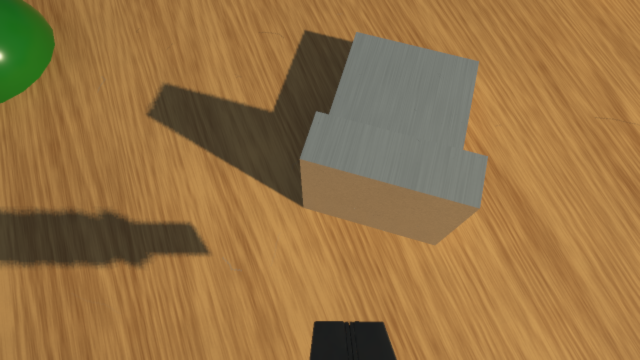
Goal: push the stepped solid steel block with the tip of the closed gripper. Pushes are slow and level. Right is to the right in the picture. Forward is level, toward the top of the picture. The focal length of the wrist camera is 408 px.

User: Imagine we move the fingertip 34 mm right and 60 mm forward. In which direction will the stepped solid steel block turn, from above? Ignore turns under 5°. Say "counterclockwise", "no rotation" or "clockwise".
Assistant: counterclockwise
